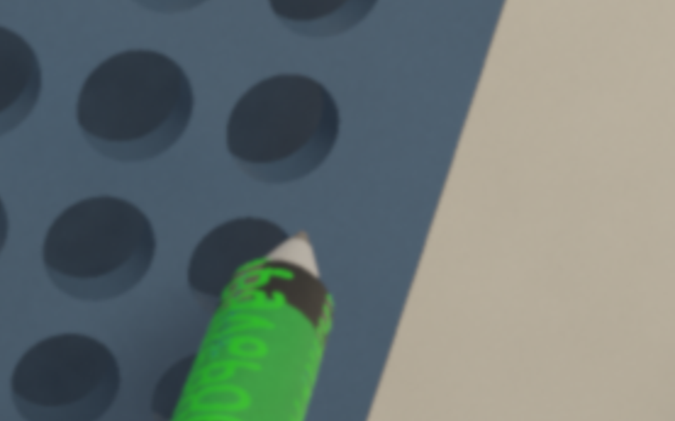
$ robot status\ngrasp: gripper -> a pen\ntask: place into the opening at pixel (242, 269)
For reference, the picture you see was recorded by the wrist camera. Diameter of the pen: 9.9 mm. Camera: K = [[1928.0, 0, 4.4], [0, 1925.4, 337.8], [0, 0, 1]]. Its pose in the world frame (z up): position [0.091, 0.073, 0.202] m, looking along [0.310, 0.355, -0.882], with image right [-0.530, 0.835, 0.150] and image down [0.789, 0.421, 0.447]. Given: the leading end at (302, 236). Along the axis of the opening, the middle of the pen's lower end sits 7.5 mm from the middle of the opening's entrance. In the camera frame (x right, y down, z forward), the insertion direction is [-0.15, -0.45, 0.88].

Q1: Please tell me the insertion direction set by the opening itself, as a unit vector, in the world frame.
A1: [0.00, 0.00, -1.00]
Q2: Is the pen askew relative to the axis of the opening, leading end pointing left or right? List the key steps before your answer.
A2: Leading end at (302, 236)
30 mm back along its center line: (243, 405)
If it were straight, that would be at (409, 385)
The difference has a component of 153.4 px left
At about 12.03 px/mm, that's 153.4 / 12.03 = 12.8 mm
Its rear end leans asin(12.8 / 30) = 25° that way, so its leading end points right
Answer: right
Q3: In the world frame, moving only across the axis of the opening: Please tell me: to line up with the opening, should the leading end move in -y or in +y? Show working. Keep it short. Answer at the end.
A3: Move right ≈ -3.3 mm, along [-0.54, 0.84, 0.00]
Move down in the image ≈ 6.6 mm, along [0.84, 0.54, 0.00]
y: -3.3 × 0.84 + 6.6 × 0.54 = 0.8 mm
Answer: +y
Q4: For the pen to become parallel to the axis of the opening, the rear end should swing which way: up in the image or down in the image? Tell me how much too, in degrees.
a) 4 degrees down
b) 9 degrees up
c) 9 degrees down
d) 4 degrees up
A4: d
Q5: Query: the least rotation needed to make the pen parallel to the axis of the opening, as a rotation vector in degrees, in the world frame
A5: [-19, -17, 0]
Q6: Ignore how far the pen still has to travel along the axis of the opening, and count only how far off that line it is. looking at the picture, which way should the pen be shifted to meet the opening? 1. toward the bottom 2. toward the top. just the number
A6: 1
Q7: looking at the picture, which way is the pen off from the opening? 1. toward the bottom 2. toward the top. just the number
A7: 2
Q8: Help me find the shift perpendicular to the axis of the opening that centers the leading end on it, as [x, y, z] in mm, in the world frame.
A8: [7.4, 0.7, 0.0]
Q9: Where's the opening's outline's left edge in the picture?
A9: (187, 272)
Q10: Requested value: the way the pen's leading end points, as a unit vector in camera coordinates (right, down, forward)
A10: [0.29, -0.50, 0.82]
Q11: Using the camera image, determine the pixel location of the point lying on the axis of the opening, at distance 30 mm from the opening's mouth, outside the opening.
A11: (334, 415)
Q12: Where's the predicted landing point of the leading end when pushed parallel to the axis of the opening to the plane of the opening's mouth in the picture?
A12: (280, 205)
